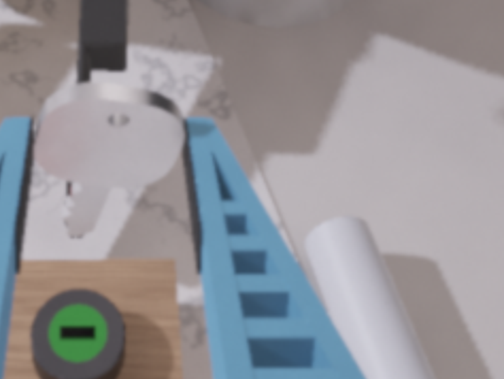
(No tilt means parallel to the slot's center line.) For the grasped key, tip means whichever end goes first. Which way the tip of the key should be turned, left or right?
It should be turned to the right.
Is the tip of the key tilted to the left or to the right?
The tip is tilted to the left.
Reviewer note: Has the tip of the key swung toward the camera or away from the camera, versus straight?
The tip has swung 2.1° away from the camera.
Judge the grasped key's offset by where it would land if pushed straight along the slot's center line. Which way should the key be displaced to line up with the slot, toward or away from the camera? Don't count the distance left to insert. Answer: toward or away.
toward
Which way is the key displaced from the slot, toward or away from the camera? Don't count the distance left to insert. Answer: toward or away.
away
